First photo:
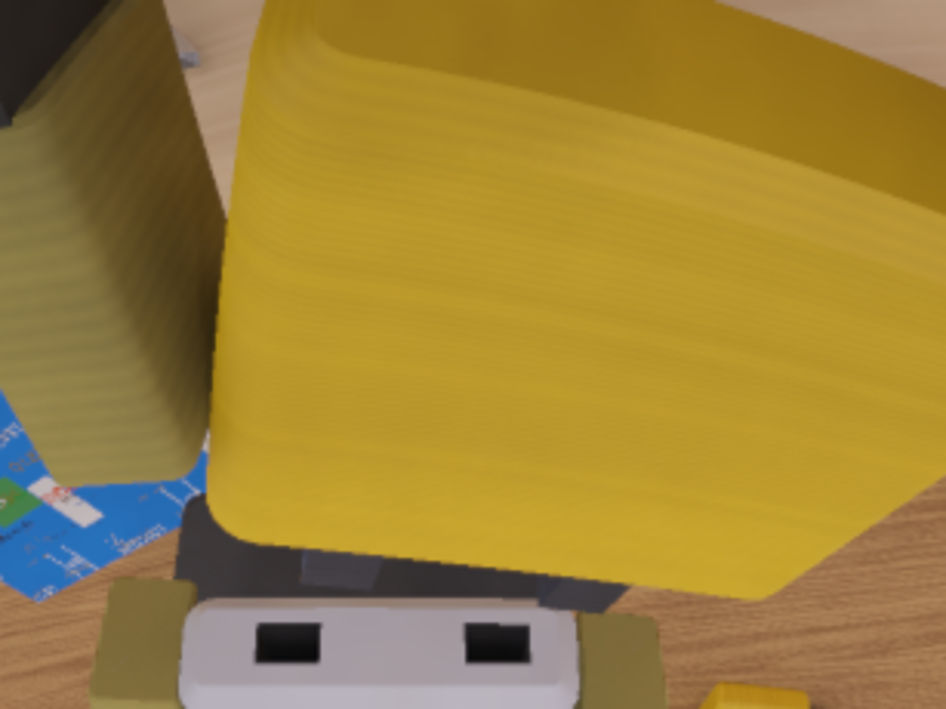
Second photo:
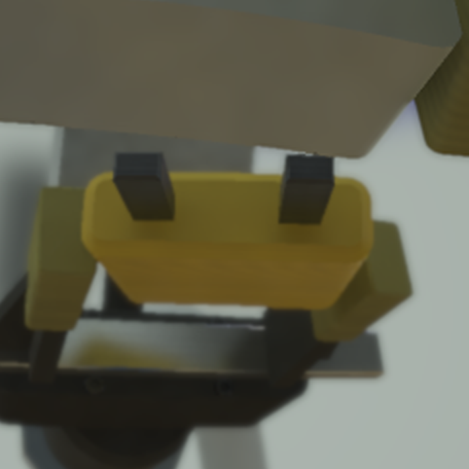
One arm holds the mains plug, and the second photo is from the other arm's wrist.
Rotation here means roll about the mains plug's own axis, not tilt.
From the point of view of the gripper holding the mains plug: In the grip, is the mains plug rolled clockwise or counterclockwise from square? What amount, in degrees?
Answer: 3° counterclockwise

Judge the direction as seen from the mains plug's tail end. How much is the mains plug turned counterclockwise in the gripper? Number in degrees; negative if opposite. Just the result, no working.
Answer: 3

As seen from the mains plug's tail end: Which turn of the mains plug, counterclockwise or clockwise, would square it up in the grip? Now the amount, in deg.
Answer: 3° clockwise
